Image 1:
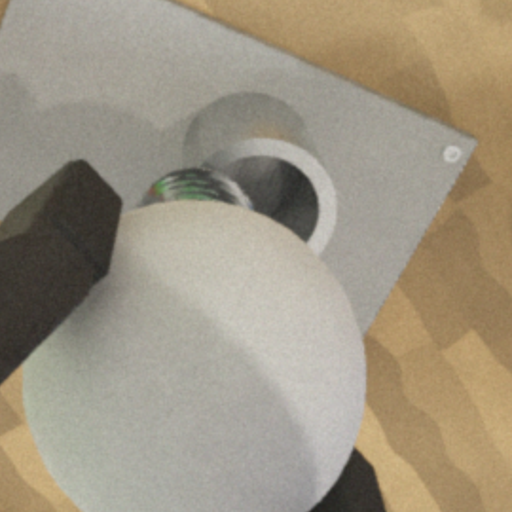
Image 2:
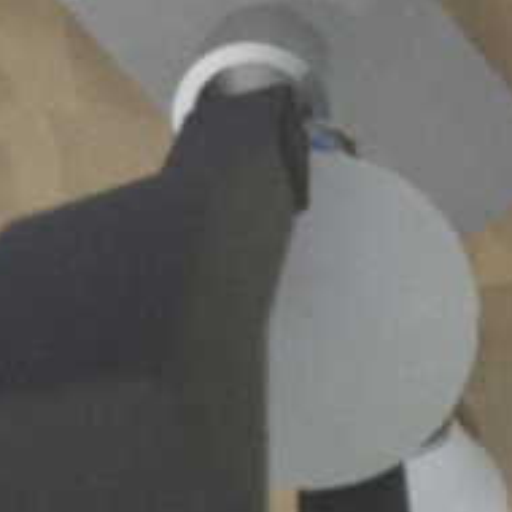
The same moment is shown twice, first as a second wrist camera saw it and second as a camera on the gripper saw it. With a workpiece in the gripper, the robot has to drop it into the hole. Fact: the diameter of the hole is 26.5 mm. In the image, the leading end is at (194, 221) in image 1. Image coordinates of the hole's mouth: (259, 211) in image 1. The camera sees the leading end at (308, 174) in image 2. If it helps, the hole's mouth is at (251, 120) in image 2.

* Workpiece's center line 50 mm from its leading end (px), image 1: (192, 345)
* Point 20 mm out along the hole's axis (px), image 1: (268, 249)
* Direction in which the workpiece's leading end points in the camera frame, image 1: [0.05, -0.30, 0.95]
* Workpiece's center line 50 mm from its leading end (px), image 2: (307, 296)
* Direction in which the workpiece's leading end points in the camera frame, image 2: [0.05, -0.30, 0.95]
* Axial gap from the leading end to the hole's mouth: 10.6 mm
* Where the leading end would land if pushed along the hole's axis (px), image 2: (309, 155)
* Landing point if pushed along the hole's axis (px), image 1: (193, 203)
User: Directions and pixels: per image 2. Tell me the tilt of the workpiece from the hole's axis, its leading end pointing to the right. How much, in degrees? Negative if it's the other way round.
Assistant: -1
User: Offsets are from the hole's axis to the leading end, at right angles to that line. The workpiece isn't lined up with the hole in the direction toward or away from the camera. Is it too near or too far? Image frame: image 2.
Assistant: Too far
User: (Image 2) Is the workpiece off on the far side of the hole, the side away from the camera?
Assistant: Yes
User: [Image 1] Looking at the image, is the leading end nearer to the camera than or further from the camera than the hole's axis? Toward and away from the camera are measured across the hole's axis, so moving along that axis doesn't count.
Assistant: Nearer
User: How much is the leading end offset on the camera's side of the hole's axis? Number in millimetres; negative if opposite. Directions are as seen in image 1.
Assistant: 4.1
